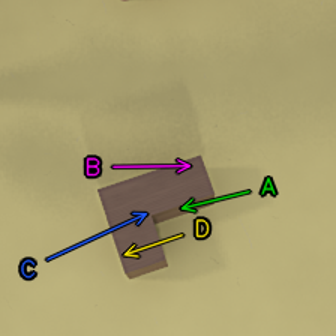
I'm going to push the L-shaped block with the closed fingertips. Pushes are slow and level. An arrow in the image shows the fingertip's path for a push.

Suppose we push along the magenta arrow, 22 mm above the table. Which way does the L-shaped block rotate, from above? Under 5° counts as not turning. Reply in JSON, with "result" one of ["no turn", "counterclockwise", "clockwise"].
{"result": "clockwise"}

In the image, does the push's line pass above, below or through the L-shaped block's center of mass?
Above it

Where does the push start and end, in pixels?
From [113, 166] to [189, 165]
